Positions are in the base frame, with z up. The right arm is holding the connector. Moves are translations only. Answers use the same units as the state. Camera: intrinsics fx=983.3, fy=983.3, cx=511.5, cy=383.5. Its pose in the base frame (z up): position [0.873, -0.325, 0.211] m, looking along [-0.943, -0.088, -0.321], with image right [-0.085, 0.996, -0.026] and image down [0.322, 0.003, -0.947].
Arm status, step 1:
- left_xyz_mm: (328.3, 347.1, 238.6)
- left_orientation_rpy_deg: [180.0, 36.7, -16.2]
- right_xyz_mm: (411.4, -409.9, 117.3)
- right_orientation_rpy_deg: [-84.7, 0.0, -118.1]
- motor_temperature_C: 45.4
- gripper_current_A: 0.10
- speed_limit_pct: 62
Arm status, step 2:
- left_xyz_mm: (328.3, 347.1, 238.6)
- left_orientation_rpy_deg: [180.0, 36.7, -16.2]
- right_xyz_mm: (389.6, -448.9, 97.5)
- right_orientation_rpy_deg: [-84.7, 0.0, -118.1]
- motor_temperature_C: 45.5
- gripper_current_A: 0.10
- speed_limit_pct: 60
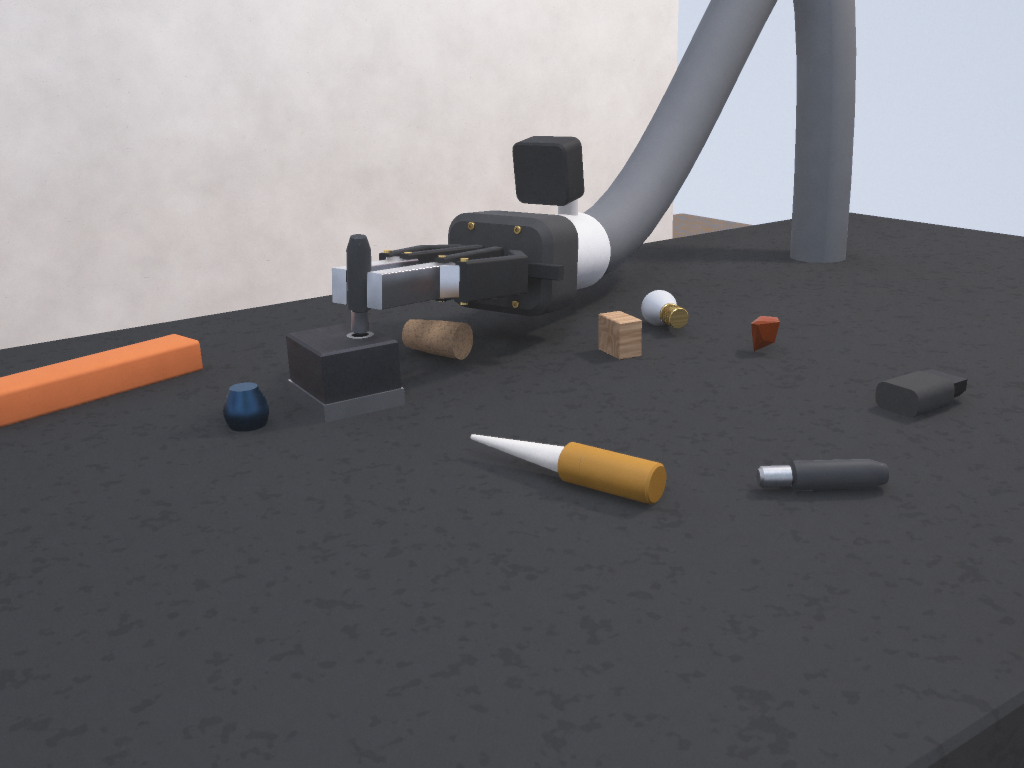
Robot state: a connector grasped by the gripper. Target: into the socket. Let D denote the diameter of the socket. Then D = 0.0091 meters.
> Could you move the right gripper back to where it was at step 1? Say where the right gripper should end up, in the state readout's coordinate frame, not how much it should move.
(411.4, -409.9, 117.3)
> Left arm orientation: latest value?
[180.0, 36.7, -16.2]
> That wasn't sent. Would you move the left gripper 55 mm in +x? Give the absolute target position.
(383.3, 347.1, 238.6)
